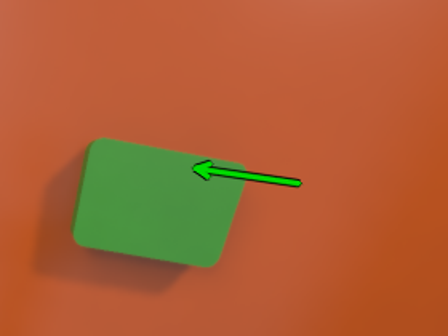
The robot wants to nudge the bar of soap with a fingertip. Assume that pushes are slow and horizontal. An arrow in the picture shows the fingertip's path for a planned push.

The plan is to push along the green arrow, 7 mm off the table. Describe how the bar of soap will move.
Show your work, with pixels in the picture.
The push goes from [298, 183] to [196, 168].
In the picture, it goes mostly left.
The center of mass is at [152, 204].
The push's line passes above the center of mass.
Pushing left, above the center of mass, turns it counterclockwise.
Answer: It slides, and turns counterclockwise by about 15° (seen from above).
